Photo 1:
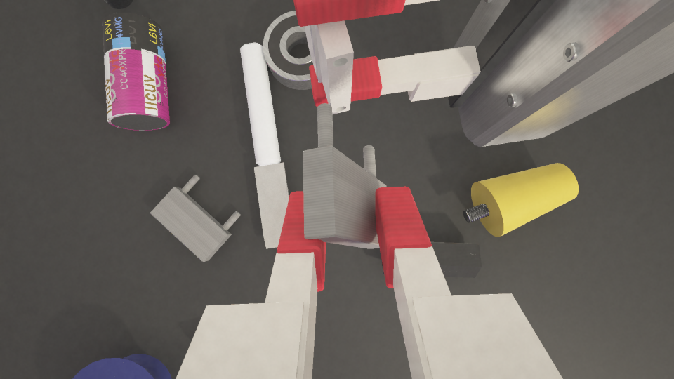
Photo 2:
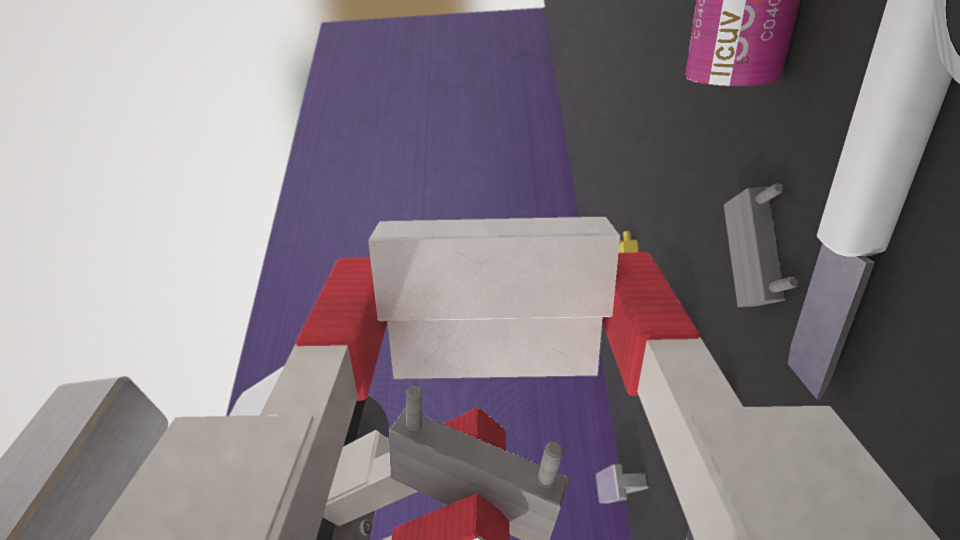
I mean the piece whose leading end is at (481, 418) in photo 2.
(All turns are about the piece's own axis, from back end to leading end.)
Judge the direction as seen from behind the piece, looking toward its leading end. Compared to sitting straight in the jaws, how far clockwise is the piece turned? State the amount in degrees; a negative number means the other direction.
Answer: -23
